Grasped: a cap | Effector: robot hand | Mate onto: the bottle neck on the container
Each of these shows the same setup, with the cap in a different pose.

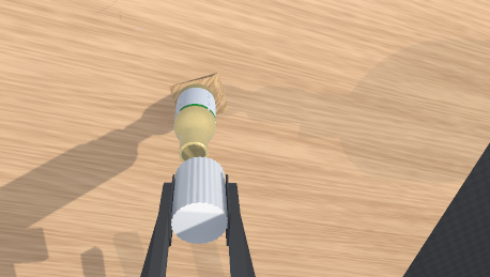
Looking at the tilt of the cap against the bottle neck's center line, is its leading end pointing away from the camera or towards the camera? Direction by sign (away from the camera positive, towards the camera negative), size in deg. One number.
0.0

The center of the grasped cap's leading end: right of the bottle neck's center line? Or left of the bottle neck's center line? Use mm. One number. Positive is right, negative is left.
+3.0

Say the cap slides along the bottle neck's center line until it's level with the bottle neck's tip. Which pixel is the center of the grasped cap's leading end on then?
(200, 154)

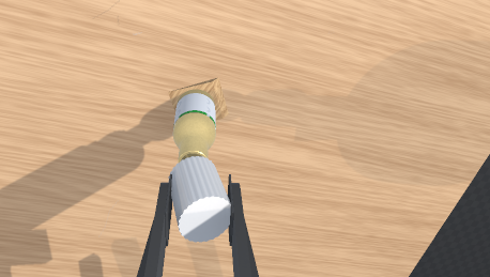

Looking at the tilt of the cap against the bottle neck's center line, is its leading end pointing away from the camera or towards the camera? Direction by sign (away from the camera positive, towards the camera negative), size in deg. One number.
+4.5

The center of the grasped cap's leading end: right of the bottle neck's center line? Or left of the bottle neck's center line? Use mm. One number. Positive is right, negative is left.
+0.2

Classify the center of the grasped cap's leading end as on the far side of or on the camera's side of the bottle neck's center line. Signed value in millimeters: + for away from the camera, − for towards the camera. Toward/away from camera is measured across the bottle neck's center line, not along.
-0.6

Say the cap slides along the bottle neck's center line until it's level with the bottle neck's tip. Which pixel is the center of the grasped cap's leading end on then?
(193, 162)

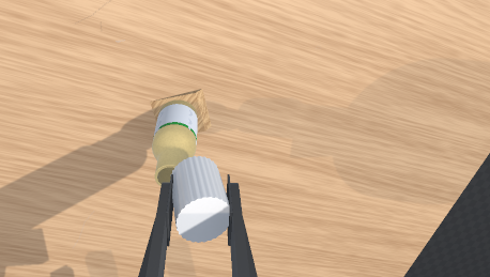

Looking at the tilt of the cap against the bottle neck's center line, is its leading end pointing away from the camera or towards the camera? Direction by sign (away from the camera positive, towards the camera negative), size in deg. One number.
+4.0

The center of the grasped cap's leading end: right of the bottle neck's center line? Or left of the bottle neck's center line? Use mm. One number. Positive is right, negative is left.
+9.8

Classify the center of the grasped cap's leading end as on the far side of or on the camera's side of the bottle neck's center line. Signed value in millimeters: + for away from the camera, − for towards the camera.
-3.6

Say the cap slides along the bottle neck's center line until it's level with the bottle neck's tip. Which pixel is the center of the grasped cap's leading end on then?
(195, 171)

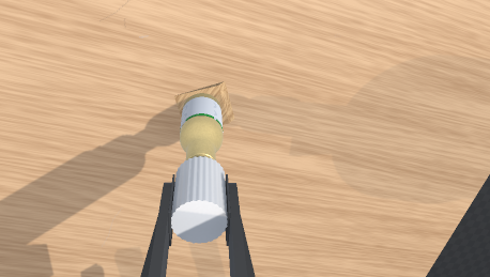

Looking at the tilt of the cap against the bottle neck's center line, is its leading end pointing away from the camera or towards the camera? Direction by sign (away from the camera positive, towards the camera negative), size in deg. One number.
+0.1

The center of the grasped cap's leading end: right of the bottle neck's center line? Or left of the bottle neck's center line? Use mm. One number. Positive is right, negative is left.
0.0

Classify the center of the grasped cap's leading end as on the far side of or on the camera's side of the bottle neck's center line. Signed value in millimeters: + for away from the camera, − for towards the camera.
-0.1

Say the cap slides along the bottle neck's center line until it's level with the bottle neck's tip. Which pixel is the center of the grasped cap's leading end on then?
(200, 166)

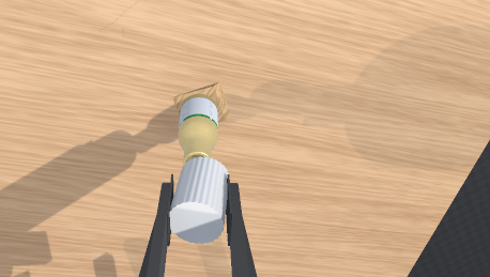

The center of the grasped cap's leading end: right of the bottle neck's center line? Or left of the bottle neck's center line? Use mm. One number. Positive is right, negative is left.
+3.4

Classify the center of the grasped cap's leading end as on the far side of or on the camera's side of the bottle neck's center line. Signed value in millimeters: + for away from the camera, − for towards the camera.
-8.4

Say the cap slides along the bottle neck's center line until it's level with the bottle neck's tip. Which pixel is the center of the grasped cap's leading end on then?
(205, 148)

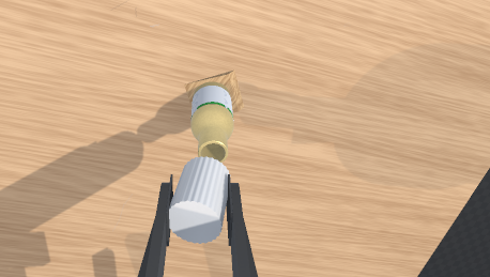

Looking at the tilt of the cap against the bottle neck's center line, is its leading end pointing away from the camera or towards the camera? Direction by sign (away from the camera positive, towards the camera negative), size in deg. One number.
+0.6

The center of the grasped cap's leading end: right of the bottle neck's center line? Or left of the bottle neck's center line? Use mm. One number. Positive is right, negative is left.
-2.8

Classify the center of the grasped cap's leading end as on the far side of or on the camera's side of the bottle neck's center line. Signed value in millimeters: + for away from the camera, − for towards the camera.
+3.1

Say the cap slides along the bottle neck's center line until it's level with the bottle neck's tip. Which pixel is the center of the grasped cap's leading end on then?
(206, 159)

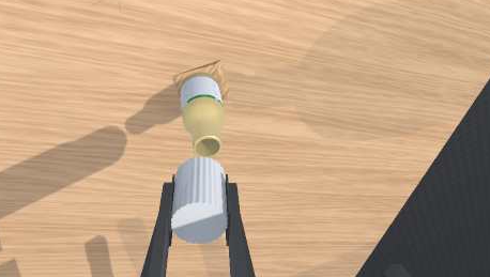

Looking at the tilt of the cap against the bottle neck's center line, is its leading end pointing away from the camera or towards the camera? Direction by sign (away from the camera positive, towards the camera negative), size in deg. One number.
+5.9

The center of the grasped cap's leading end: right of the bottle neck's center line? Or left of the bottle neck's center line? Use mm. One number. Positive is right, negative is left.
-4.4

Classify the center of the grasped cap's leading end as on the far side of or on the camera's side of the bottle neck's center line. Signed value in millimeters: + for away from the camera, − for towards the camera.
+2.4

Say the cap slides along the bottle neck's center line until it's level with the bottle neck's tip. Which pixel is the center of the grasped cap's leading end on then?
(198, 153)

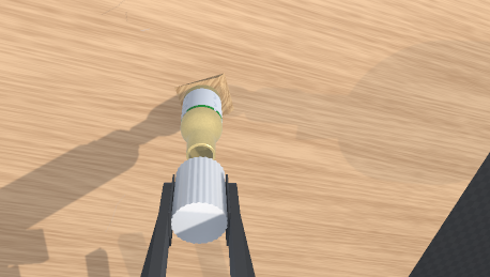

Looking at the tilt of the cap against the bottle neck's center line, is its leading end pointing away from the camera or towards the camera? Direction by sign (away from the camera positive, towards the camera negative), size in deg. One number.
0.0

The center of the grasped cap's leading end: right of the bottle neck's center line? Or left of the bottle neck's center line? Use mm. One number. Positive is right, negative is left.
0.0

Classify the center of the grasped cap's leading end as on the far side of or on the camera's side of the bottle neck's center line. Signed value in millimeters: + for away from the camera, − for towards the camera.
0.0

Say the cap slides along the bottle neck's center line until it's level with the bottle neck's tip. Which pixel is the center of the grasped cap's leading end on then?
(200, 155)
